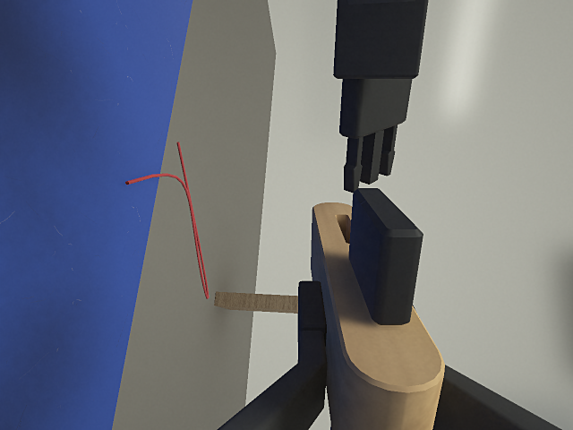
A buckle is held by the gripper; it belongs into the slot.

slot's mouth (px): [347, 227]
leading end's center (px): [368, 181]
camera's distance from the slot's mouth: 11.2 cm
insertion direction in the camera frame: [0.00, 0.93, 0.36]
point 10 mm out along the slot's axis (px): [349, 197]
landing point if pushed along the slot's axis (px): [365, 217]

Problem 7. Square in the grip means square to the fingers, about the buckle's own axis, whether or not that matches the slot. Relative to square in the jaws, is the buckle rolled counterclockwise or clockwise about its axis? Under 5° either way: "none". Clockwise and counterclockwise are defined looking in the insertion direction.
clockwise

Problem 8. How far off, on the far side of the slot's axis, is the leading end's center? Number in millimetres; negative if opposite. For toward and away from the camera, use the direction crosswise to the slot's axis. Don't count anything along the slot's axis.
11

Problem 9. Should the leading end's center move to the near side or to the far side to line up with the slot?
near side

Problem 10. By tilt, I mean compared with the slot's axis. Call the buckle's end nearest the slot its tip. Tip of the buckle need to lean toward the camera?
Yes

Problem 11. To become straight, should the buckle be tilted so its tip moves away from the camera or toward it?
It should be tilted so its tip moves toward the camera.

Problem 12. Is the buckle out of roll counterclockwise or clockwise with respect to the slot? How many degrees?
clockwise, 45°

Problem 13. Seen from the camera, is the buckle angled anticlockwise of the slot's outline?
No

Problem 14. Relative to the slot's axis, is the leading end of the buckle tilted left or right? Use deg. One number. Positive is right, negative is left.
-1
